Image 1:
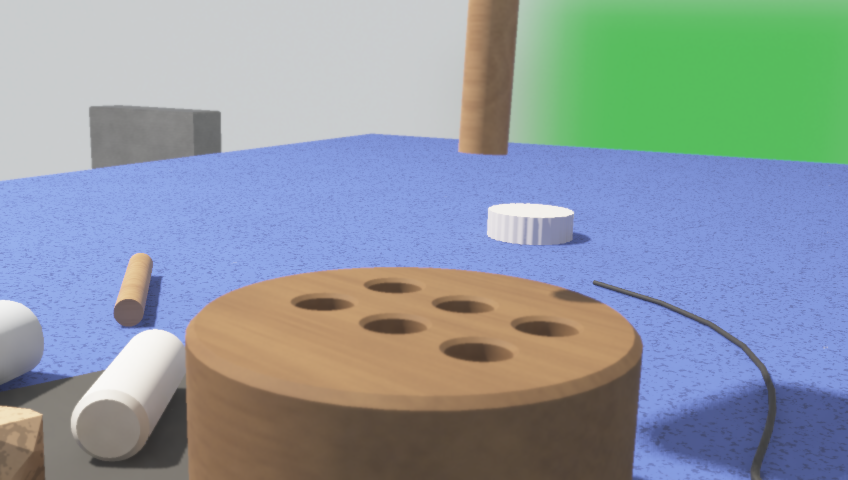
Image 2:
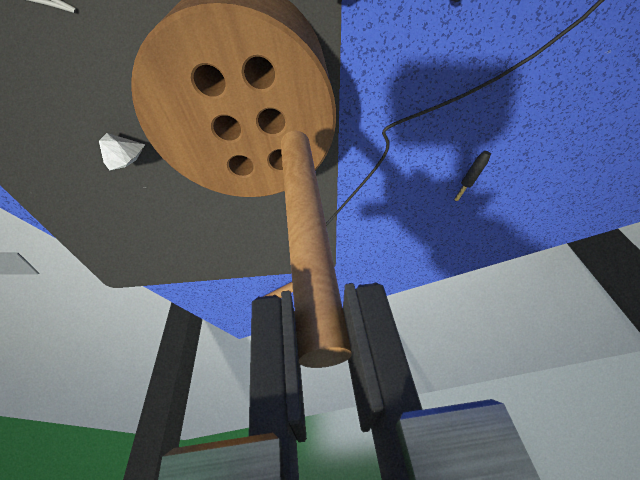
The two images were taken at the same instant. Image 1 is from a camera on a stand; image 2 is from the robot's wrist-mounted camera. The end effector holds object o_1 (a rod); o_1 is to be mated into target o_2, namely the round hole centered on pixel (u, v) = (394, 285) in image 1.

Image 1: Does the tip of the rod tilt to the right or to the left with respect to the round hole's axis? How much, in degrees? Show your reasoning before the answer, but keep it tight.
Tip at (482, 153)
30 mm back along its center line: (492, 23)
If it were straight, that would be at (488, 23)
The difference has a component of 4.3 px to the right
At about 4.33 px/mm, that's 4.3 / 4.33 = 1.0 mm
Its rear end leans asin(1.0 / 30) = 2° that way, so its tip points to the left
Answer: left, 2°

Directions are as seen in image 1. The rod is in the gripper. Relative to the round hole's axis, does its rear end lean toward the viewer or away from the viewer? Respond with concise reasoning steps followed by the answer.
If it were straight, the rod would be seen about 84° from end-on
It's seen about 86° from end-on
Its rear end leans 86 - 84 = 2° away from the viewer, so its tip points toward the viewer
Answer: away

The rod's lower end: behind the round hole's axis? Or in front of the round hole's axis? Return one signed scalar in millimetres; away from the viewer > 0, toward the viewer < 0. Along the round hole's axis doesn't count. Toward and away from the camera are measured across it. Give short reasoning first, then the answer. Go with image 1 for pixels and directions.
Image 1: tip at (482, 153), round hole at (394, 285)
Image 2: tip at (295, 144), round hole at (259, 74)
Let g be the gap along the axis, d the offset away from image 1's camera, and s the offset to the right in image 1
s ≈ 20.3 mm
In image 1 it looks 31.8 mm out along the axis: 0.97 g + 0.25 d - 0.01 s = 31.8
In image 2 it looks 21.6 mm out along the axis: 0.35 g - 0.84 d + 0.41 s = 21.6
Solving: g = 33.5 mm, d = -1.9 mm
Answer: -1.9

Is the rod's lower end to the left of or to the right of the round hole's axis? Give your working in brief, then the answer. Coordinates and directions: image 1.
Tip at (482, 153), round hole at (394, 285)
Gap along the axis ≈ 33.5 mm
Pushed straight in, it lands at (477, 289)
Its miss has a component of 82.4 px to the right
Scale that way ≈ 4.06 px/mm
Offset = 82.4 / 4.06 = 20.3 mm
Answer: right
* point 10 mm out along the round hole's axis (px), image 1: (395, 245)
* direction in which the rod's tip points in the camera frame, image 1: [-0.06, 0.98, 0.17]
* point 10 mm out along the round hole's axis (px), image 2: (258, 83)
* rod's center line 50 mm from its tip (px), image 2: (307, 232)
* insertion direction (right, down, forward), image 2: [-0.08, -0.75, 0.65]
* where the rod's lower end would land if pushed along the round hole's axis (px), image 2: (293, 106)
